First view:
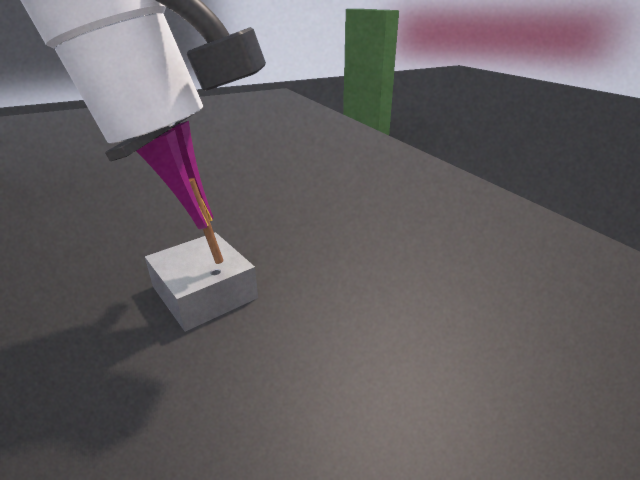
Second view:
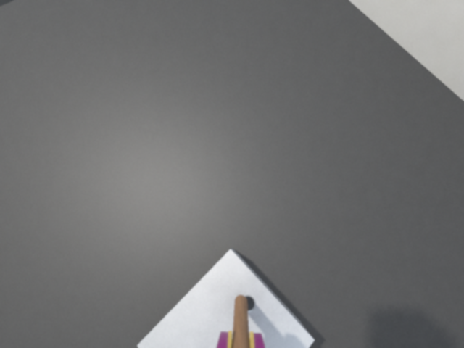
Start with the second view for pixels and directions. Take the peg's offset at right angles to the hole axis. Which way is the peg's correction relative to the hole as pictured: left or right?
Right
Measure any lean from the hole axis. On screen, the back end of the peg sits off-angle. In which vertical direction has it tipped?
Down
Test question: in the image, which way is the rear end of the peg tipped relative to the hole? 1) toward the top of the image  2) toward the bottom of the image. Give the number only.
2
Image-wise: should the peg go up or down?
Down
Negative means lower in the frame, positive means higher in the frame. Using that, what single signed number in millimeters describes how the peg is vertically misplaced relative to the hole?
+2.8 mm
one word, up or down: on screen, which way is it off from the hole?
up
